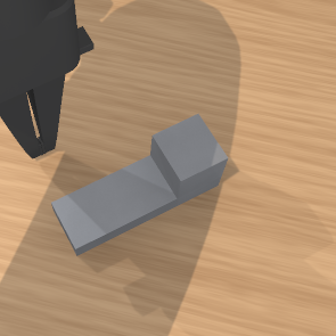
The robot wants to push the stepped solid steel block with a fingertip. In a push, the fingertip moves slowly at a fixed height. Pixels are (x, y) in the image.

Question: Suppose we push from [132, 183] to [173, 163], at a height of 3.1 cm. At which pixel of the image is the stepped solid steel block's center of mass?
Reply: [155, 180]

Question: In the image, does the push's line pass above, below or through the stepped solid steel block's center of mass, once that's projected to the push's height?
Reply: Through it

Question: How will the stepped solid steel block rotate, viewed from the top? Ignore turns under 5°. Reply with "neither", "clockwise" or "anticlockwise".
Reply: neither
